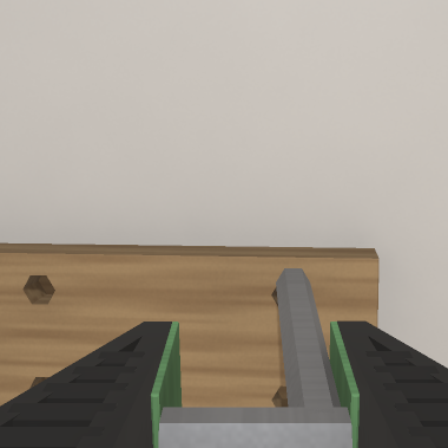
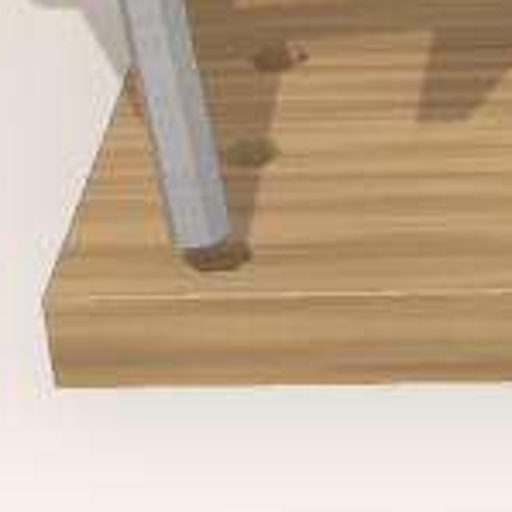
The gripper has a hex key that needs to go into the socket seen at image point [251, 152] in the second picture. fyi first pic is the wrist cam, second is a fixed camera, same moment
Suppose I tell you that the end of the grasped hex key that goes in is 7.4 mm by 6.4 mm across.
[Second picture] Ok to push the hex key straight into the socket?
No. Swing the hex key's tail end 4.2° to the right and 7.1° toward the viewer, pivoting on its tip. Move the hex key 7 mm to the right and 29 mm away from the viewer. Then slide it straight in.
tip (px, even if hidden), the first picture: (292, 281)
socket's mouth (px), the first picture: (288, 400)
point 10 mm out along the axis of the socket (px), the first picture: (286, 420)
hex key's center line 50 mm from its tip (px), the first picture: (313, 402)
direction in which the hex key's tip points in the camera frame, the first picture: [0.02, -0.24, 0.97]
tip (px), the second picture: (200, 238)
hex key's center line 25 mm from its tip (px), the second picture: (158, 39)
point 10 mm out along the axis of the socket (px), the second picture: (242, 81)
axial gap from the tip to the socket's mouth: 5 mm
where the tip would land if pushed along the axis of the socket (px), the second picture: (205, 276)
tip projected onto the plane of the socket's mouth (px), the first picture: (293, 276)
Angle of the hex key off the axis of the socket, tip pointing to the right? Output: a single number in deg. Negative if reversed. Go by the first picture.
-6.2
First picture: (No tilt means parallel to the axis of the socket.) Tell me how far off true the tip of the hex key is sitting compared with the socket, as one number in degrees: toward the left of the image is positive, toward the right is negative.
6.2°
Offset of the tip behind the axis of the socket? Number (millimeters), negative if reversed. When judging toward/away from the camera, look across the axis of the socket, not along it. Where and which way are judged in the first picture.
-29
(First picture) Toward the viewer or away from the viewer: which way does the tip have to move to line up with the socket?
away
